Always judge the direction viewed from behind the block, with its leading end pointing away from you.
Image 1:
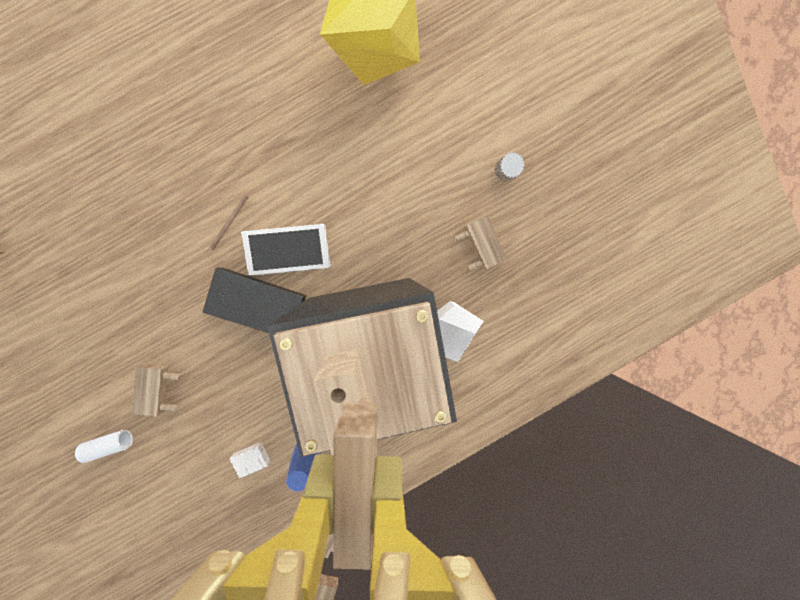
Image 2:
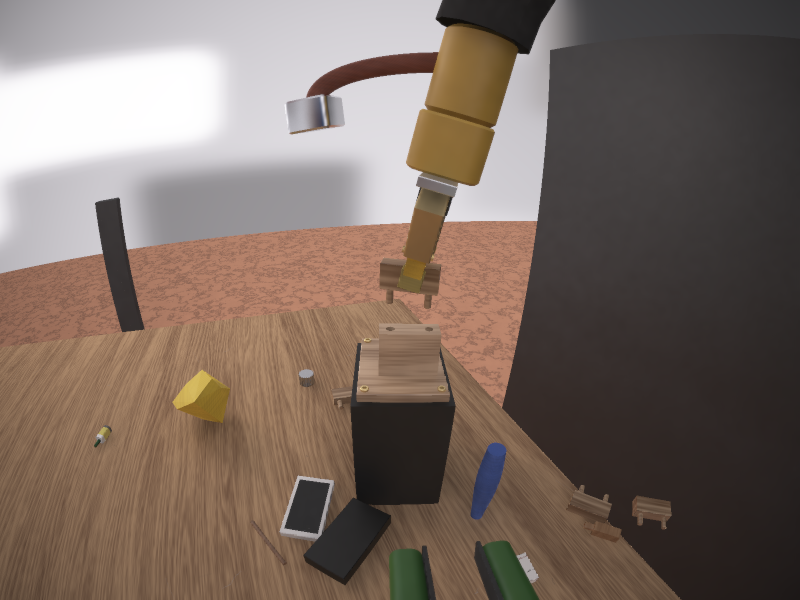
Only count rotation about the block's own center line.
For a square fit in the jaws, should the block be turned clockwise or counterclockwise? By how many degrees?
0°
